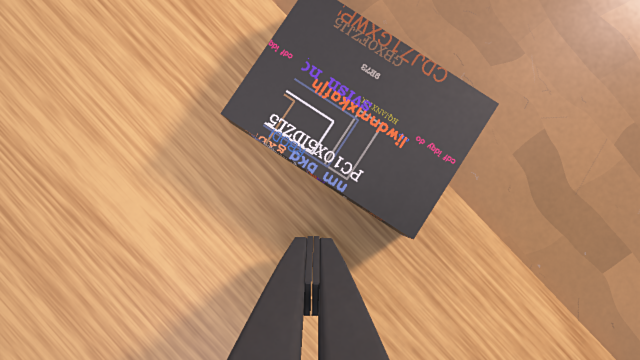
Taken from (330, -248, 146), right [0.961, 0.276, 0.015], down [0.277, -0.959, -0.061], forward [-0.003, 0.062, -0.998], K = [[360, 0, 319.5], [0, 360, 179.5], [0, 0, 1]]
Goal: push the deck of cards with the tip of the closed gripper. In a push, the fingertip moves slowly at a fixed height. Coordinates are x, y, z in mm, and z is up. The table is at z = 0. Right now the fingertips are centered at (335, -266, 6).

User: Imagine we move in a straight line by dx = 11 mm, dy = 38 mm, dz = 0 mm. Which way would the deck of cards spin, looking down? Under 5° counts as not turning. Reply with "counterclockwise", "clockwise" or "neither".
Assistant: counterclockwise
